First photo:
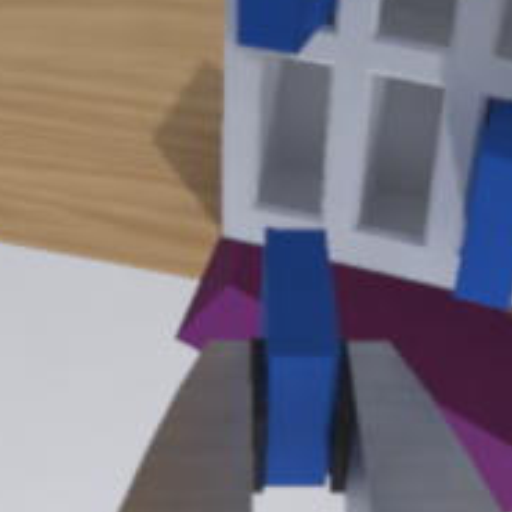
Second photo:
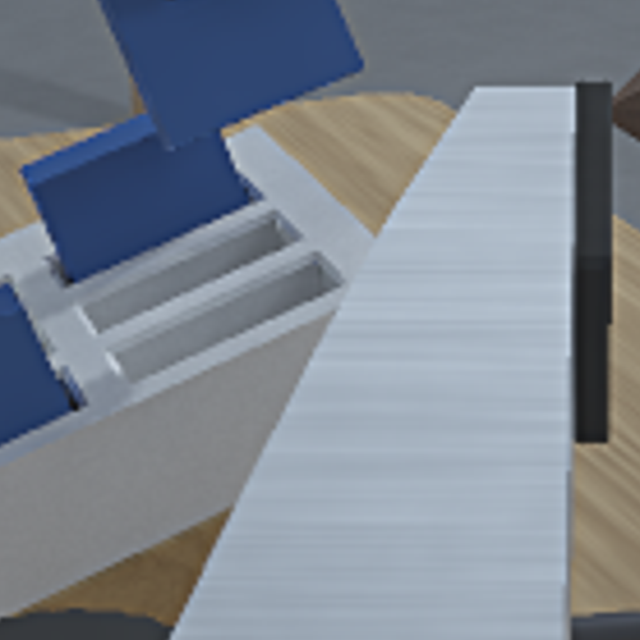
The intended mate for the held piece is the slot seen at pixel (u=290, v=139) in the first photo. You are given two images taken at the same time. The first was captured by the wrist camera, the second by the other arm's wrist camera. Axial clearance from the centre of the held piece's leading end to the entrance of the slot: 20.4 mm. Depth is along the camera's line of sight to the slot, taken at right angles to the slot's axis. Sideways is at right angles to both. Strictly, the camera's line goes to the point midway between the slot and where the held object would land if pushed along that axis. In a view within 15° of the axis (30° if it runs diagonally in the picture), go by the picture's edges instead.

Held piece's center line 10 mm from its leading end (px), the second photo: [233, 38]
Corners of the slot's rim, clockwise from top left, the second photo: [109, 348], [312, 255], [340, 283], [131, 381]
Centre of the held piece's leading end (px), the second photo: [265, 110]
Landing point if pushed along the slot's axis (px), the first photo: [327, 227]
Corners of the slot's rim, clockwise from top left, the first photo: [259, 55], [329, 67], [318, 218], [255, 204]
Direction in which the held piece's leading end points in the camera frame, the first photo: [0.00, -0.72, 0.69]
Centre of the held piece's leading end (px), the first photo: [291, 295]

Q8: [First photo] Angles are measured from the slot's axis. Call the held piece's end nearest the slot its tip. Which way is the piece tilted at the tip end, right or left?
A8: Left

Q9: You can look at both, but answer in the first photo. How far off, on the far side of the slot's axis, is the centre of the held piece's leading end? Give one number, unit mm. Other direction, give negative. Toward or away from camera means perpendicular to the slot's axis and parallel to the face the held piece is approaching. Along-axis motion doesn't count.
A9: 11.7

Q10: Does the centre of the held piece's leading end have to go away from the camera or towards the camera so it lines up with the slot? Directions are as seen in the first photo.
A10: Towards
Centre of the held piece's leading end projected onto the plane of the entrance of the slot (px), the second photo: [318, 246]
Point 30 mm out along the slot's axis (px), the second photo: [137, 110]
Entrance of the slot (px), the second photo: [224, 316]
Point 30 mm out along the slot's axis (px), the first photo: [226, 234]
